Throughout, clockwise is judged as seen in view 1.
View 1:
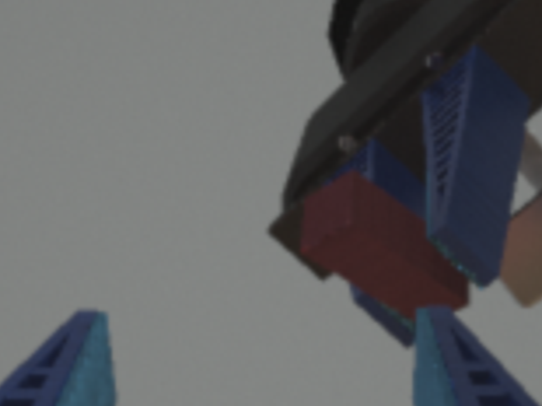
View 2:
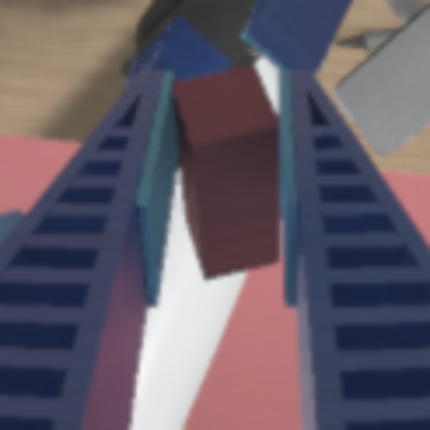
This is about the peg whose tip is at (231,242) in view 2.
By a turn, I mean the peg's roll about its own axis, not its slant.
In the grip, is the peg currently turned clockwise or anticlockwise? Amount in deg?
clockwise, 16.7°
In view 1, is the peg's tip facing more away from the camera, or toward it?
toward
